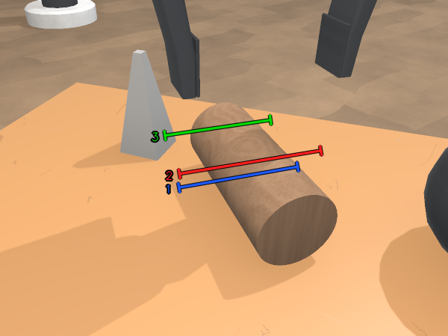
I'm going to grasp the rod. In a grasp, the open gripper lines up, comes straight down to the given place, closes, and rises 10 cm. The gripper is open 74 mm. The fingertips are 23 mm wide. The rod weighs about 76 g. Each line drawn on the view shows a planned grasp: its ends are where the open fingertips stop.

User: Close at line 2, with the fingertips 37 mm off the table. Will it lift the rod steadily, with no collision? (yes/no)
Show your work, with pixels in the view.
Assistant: Open fingertips: (179, 173) and (320, 150)
Way in: clear.
The fingers overlap it by 4 mm from their tips.
They meet a corner or a slope.
That's too steep for friction to hold.
Answer: no
